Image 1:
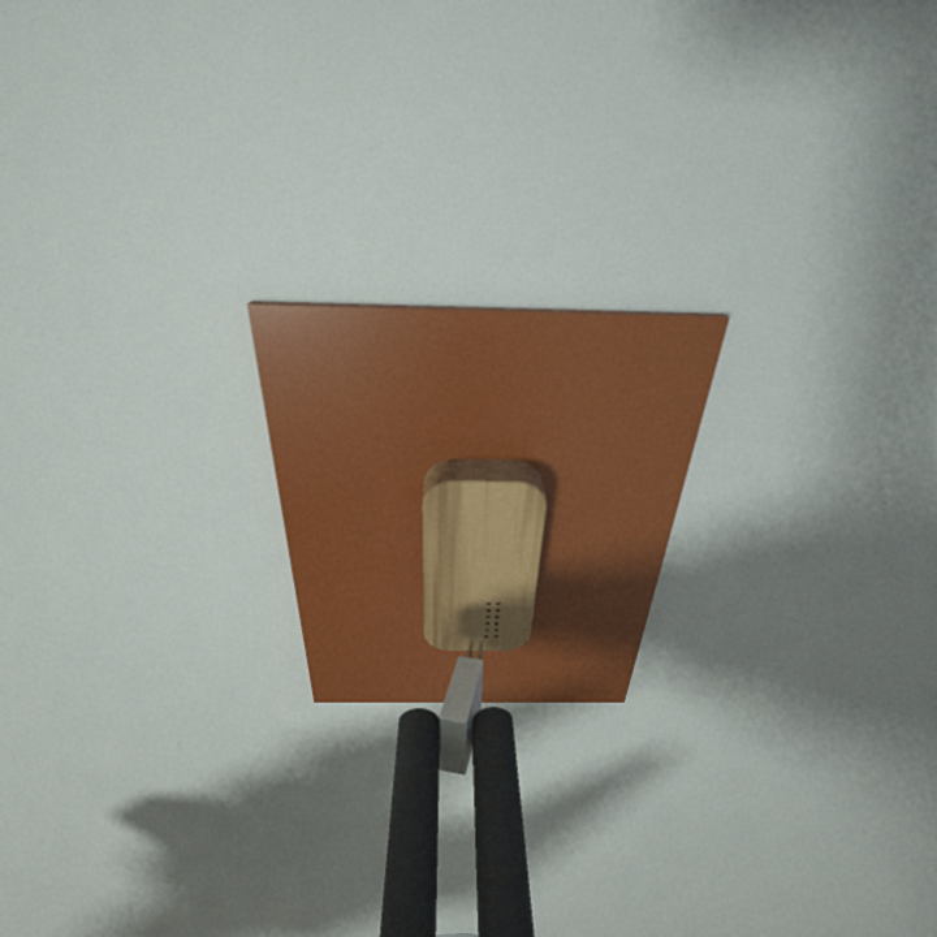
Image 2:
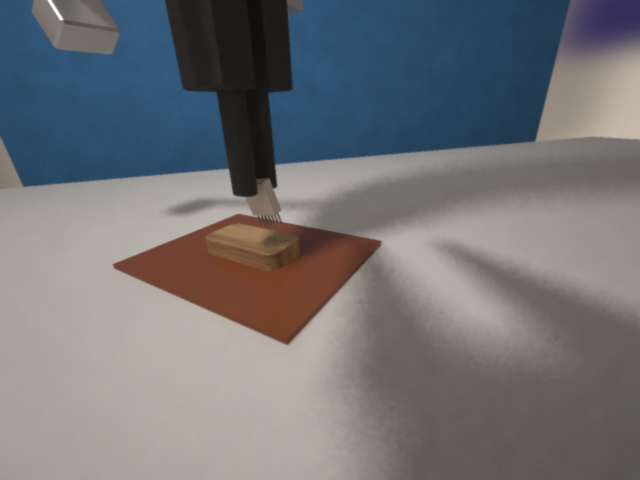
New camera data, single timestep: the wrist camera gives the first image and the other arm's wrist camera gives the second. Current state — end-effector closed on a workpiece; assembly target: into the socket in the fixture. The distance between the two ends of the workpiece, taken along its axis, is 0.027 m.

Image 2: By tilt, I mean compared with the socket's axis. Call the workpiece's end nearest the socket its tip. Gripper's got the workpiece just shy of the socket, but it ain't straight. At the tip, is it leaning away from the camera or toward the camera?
Away
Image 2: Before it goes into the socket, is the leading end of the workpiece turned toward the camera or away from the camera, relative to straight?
away
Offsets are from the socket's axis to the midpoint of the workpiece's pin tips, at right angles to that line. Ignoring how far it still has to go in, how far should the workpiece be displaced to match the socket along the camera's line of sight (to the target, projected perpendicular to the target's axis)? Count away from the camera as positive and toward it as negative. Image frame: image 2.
+5.4 mm
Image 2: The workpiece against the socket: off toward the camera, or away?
toward the camera
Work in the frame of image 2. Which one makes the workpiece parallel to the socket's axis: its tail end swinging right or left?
Right
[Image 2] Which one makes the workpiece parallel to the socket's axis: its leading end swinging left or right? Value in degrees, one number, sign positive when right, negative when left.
-15
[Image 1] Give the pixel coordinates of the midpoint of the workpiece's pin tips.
[476, 661]
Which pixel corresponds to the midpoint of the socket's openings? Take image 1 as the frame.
[492, 620]
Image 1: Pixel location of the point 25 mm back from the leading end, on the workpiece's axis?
[454, 740]
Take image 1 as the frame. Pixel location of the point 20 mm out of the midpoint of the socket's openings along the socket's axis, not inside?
[497, 682]
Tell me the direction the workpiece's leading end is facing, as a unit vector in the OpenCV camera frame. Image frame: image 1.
[0.20, -0.39, 0.90]
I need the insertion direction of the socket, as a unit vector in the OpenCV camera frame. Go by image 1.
[-0.03, -0.52, 0.85]
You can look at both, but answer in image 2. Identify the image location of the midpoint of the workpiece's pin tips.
[272, 224]
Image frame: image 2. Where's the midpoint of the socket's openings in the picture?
[275, 239]
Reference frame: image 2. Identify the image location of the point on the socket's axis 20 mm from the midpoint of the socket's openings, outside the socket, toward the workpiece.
[272, 207]
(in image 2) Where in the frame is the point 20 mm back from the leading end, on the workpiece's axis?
[259, 193]
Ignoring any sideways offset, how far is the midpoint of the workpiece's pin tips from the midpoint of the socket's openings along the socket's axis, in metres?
0.0117 m
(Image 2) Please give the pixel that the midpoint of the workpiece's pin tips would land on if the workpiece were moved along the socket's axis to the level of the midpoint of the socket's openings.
[274, 243]
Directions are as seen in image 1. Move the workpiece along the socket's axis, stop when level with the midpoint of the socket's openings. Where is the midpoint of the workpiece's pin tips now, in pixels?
[474, 627]
